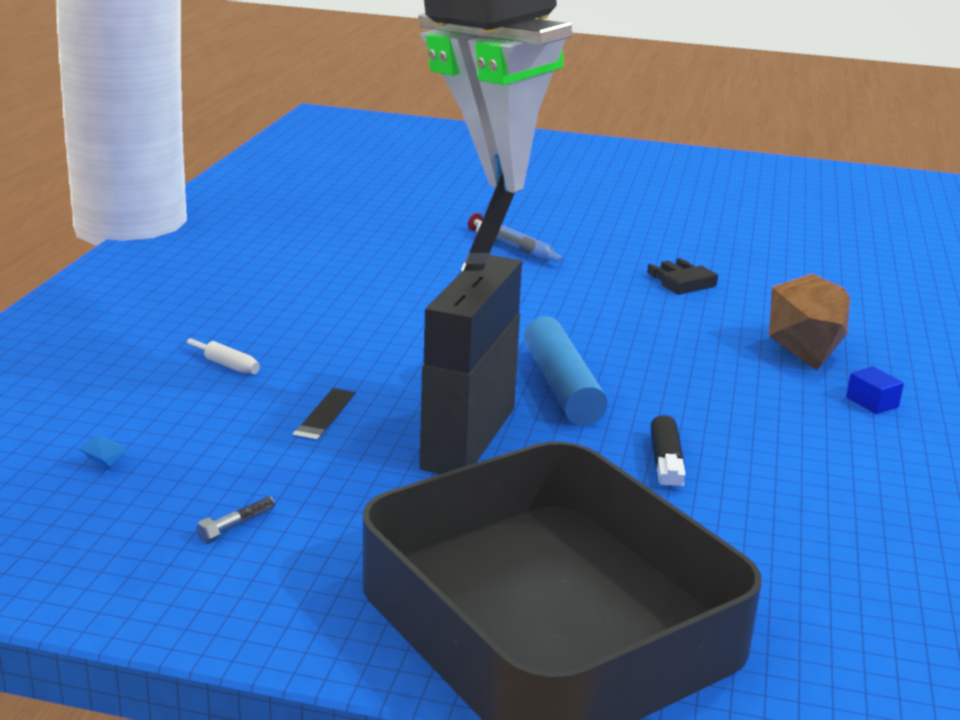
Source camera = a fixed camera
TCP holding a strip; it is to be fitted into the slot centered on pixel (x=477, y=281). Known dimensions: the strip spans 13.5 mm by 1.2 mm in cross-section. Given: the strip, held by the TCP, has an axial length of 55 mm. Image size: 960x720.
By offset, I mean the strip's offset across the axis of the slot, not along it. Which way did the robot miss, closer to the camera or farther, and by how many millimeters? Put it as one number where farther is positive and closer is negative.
+8.1 mm
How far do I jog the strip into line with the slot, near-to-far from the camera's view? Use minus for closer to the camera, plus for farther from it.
-8.1 mm
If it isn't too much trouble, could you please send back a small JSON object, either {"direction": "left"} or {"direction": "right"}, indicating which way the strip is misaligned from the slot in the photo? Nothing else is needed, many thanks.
{"direction": "left"}
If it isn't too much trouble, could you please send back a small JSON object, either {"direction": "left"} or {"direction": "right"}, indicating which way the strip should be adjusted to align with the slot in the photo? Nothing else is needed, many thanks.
{"direction": "right"}
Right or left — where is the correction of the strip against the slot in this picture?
Right
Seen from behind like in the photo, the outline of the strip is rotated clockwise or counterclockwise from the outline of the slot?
clockwise
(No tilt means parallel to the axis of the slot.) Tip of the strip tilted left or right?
Left
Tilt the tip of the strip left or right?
Right
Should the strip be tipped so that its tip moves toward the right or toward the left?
Its tip should move toward the right.
